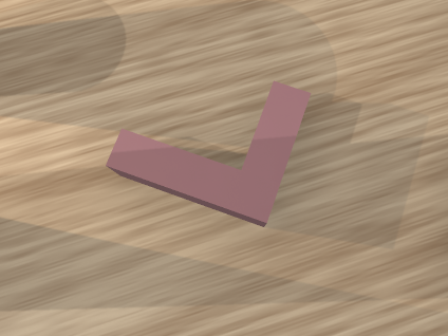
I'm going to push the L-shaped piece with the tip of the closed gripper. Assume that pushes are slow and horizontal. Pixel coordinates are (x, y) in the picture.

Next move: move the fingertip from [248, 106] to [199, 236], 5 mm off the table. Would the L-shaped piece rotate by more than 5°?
No
